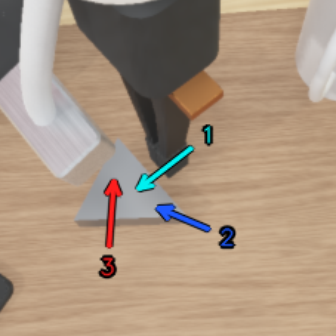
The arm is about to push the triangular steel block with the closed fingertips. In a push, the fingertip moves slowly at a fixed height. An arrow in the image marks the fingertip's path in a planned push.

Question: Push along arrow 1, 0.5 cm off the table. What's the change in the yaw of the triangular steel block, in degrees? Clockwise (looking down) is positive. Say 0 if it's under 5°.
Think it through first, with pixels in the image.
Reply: The push goes from (190, 148) to (139, 188).
In the image, it goes mostly left.
The center of mass is at (127, 194).
The push's line passes through the center of mass.
Pushing left, through the center of mass, slides it with almost no turn.
Answer: 0
